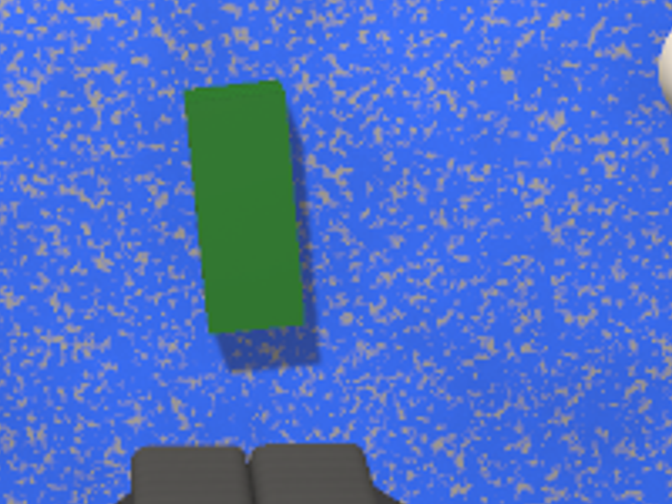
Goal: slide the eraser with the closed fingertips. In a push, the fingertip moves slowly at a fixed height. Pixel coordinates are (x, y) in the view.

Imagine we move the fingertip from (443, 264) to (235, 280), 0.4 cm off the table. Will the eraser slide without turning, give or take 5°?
No.
